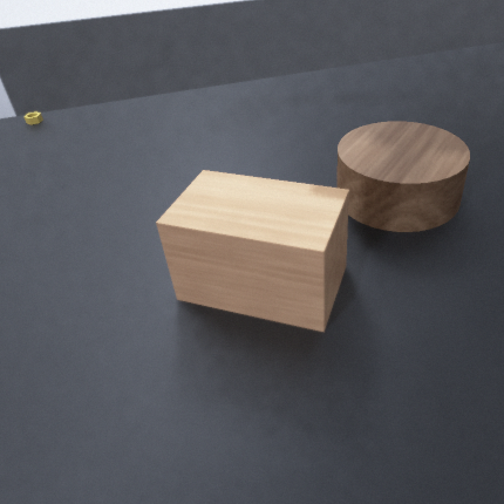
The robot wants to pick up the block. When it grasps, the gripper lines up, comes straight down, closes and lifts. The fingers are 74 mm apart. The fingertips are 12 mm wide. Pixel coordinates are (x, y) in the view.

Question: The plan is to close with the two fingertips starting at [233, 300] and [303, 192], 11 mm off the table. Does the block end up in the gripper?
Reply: Yes.
